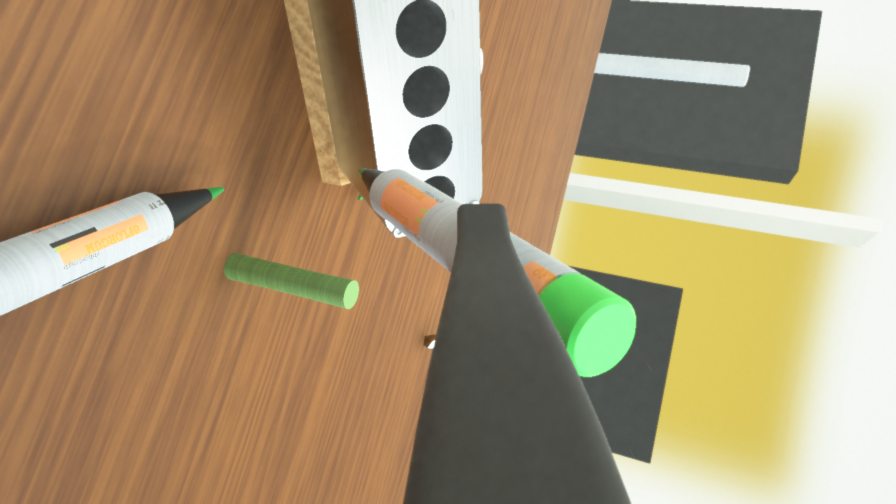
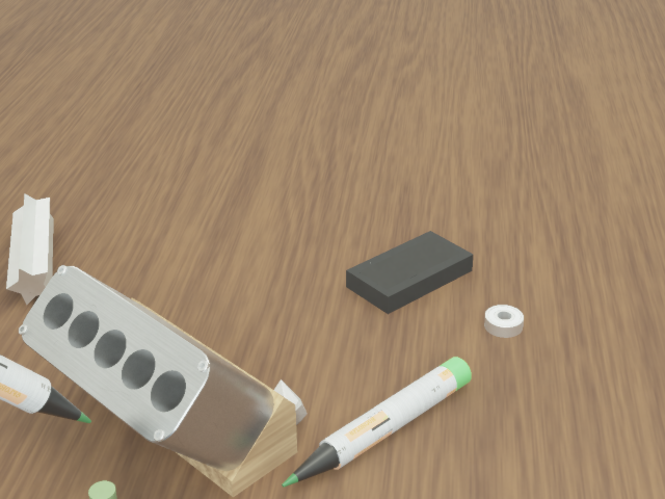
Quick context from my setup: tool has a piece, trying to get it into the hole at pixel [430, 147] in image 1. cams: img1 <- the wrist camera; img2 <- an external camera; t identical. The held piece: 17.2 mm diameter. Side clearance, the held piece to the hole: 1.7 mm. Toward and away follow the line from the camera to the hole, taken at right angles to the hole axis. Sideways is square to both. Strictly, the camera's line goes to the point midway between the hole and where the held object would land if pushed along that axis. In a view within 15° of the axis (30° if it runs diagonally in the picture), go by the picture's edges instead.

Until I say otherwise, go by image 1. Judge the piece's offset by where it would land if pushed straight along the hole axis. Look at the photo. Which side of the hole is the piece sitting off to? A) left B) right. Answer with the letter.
A
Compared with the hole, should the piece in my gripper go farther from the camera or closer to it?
It should go farther from the camera.
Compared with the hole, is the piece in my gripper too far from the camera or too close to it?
It's too close to the camera.
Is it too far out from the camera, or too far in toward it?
Too far in toward the camera, 20.1 mm.
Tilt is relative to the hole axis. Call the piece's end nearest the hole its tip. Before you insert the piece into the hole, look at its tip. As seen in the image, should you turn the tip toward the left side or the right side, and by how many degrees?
The right side, 7.0 degrees
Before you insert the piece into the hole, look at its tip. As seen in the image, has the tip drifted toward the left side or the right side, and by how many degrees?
The left side, 7.0 degrees
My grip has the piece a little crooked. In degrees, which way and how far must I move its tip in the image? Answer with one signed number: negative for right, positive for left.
-7.0°
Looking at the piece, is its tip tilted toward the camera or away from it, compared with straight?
away
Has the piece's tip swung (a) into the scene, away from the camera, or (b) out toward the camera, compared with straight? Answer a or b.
a
